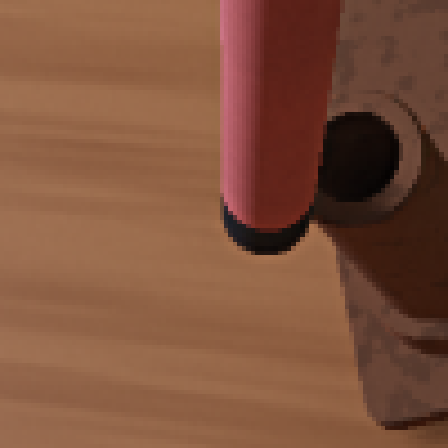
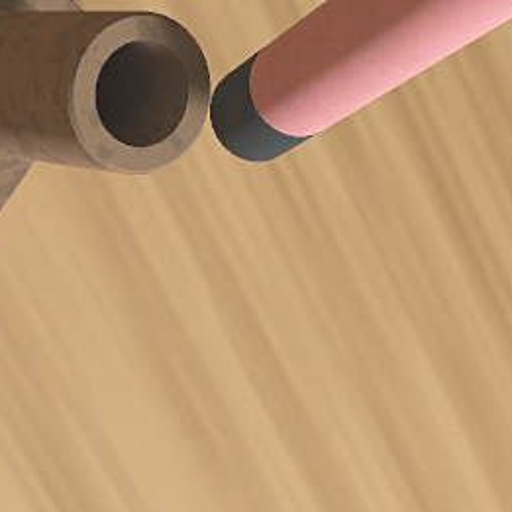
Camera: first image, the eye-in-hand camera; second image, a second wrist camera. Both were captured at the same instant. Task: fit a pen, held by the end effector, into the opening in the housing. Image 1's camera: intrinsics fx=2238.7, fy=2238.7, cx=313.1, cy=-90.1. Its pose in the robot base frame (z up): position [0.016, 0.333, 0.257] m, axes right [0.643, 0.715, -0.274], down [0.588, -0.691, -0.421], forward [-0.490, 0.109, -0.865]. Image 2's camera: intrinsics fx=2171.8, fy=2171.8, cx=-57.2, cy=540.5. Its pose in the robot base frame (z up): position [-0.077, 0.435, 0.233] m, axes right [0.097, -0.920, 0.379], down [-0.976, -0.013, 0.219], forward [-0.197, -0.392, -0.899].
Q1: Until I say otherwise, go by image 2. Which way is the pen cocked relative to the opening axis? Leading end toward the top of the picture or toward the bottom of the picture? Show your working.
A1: Leading end at x=251, y=116
30 mm back along its center line: x=390, y=23
If it were straight, that would be at x=447, y=133
The difference has a component of 104.5 px toward the top of the picture
At about 13.29 px/mm, that's 104.5 / 13.29 = 7.9 mm
Its tail end leans asin(7.9 / 30) = 15° that way, so its leading end points toward the bottom of the picture
=> Down

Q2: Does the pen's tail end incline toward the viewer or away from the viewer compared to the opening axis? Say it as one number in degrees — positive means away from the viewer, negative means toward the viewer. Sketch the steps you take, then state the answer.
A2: Leading end at x=251, y=116
30 mm back along its center line: x=390, y=23
If it were straight, that would be at x=447, y=133
The difference has a component of 57.9 px toward the viewer
At about 10.88 px/mm, that's 57.9 / 10.88 = 5.3 mm
Its tail end leans asin(5.3 / 30) = 10° that way, so its leading end points away from the viewer
=> -10

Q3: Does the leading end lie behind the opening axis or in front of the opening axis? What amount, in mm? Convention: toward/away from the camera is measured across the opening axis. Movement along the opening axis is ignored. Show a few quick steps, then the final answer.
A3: Image 2: leading end at x=251, y=116, opening at x=142, y=93
Image 1: leading end at x=266, y=214, opening at x=354, y=156
Let g be the gap along the axis, d the offset away from image 2's camera, and s the offset downward in image 2
s ≈ 1.2 mm
In image 2 it looks 10.0 mm out along the axis: 0.46 g + 0.89 d - 0.01 s = 10.0
In image 1 it looks -10.1 mm across the axis (right is positive): -0.99 d - 0.13 s = -10.1
Solving: g = 2.3 mm, d = 10.0 mm
=> Behind, 10.0 mm
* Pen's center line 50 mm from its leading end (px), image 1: x=278, y=50
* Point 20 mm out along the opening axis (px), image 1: x=296, y=84
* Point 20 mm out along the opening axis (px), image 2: x=256, y=102
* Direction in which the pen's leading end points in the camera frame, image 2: [-0.22, 0.05, 0.98]
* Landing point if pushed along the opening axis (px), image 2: x=237, y=115
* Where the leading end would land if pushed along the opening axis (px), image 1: x=274, y=221
